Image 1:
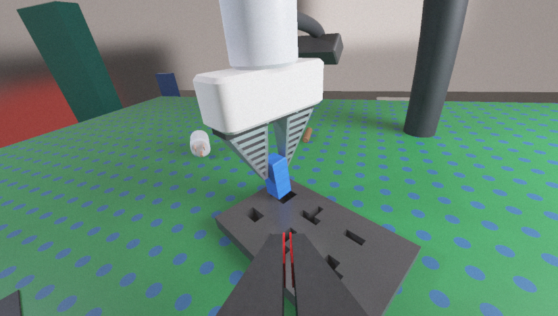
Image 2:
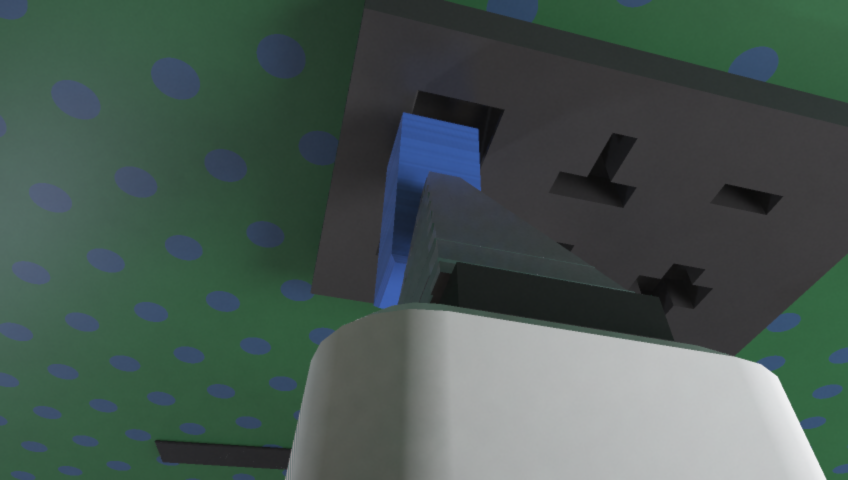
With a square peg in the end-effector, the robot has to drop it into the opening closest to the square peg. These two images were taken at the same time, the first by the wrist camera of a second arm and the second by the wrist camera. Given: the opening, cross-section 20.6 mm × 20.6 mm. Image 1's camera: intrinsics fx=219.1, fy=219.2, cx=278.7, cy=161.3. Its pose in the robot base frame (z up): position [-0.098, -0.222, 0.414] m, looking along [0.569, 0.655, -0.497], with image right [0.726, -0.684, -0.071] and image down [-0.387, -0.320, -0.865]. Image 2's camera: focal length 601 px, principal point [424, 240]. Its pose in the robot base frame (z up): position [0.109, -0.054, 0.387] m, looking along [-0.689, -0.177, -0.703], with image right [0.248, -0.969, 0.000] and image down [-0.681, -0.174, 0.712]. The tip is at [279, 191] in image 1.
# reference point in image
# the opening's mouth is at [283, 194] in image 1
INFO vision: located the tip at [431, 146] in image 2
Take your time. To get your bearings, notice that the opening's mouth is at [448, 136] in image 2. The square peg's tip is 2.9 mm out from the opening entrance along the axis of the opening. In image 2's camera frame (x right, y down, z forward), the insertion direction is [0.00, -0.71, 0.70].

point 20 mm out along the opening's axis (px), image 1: [282, 179]
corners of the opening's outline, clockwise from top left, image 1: [270, 195], [283, 186], [296, 194], [283, 203]
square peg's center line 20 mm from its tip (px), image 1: [276, 177]
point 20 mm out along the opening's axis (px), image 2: [451, 189]
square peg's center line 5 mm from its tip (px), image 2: [430, 160]
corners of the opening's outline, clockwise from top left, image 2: [418, 91], [502, 110], [475, 176], [399, 160]
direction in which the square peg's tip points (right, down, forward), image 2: [0.03, -0.77, 0.64]
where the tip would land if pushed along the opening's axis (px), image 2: [431, 139]
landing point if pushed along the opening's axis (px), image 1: [279, 194]

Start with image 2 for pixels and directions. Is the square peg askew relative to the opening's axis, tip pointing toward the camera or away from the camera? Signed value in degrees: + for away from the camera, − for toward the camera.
-5

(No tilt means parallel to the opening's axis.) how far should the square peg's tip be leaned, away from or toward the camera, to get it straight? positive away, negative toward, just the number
+5°

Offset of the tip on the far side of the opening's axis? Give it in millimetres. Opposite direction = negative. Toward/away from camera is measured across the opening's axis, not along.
1
